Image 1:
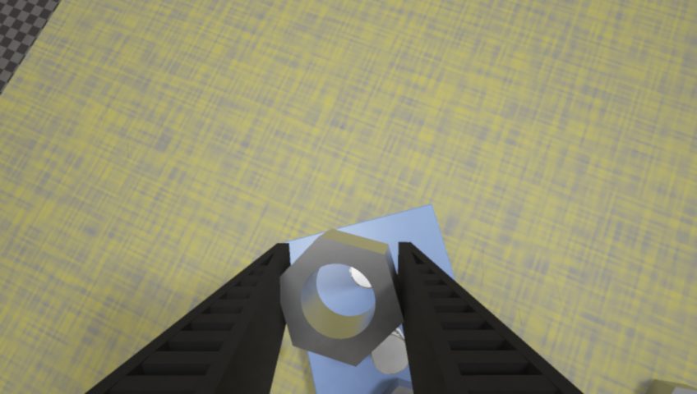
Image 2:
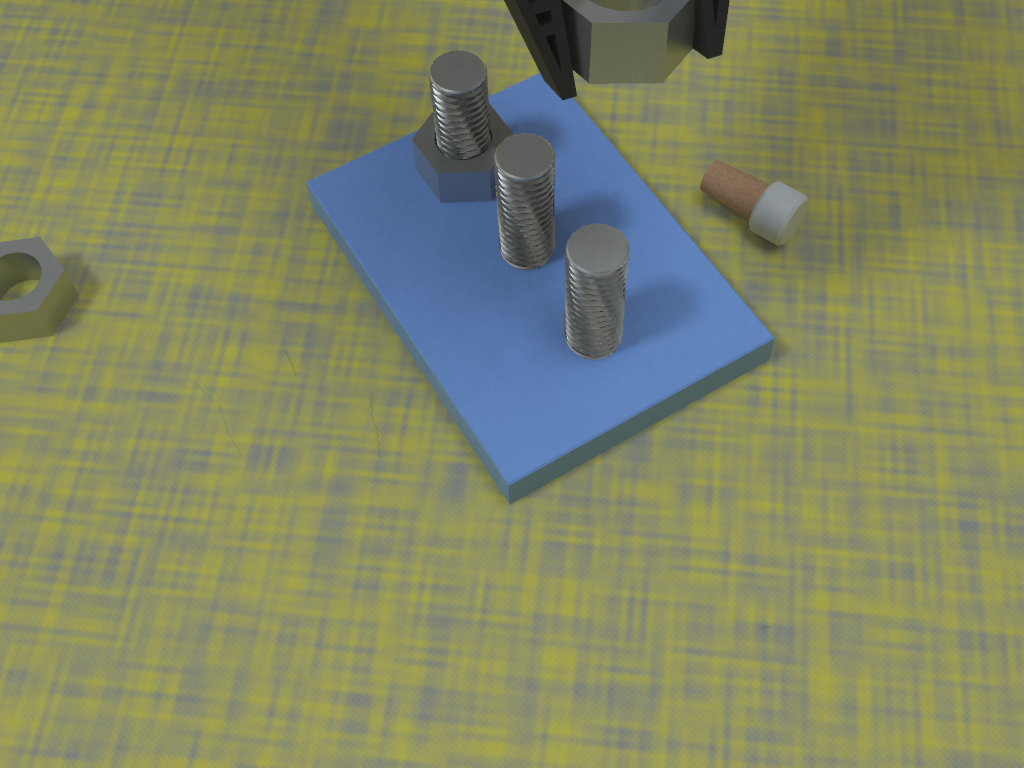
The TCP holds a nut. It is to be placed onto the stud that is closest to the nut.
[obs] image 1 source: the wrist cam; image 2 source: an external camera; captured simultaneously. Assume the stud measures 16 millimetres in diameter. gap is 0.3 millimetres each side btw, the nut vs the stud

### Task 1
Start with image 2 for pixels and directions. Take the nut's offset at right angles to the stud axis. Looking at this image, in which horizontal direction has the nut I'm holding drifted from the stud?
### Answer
To the right.
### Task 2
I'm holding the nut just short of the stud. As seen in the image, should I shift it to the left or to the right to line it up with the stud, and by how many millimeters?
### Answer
To the left, 2.7 mm
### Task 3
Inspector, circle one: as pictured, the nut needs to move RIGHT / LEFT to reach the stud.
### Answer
Left
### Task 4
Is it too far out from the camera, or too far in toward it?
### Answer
Too far out from the camera, 5.5 mm.
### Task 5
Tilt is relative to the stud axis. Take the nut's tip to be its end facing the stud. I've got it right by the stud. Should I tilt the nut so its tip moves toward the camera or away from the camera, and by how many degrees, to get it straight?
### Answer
Tip away from the camera, 15°
